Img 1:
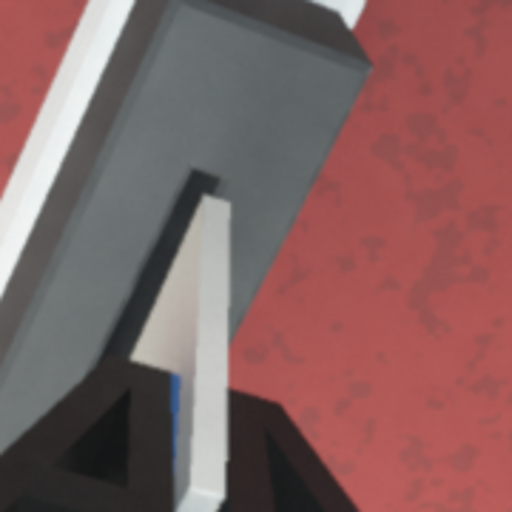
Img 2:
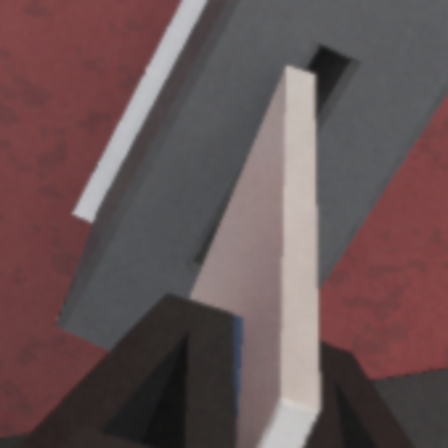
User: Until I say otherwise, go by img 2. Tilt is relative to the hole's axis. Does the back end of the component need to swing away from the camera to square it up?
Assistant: Yes
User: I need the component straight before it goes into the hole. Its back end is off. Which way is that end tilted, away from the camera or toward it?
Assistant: Toward the camera.
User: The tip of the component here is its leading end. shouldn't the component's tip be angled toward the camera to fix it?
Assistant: yes
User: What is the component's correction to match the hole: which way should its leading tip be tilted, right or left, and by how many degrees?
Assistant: Right, 6 degrees
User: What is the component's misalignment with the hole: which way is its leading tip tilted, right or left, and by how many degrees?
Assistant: Left, 6 degrees
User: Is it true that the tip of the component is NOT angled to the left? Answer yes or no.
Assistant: no
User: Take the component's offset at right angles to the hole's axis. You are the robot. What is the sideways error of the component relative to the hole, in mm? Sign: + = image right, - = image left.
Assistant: -1.1 mm
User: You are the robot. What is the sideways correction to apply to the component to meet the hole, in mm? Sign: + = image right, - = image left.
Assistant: +1.1 mm
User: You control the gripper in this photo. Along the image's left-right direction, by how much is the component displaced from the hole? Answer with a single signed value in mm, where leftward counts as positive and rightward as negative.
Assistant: +1.1 mm
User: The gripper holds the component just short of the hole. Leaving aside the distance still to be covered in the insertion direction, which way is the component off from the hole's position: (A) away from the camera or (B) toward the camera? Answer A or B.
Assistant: A
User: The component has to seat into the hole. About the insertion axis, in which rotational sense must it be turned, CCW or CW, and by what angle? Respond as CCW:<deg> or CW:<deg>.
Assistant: CW:5
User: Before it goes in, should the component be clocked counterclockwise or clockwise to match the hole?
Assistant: clockwise
